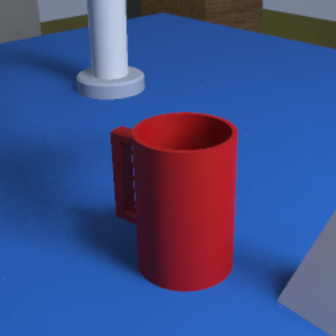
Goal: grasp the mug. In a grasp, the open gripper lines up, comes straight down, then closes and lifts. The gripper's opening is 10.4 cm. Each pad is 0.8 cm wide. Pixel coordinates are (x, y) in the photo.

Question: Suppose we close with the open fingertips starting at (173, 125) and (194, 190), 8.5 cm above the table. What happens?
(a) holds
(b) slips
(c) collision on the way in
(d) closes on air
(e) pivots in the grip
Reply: a
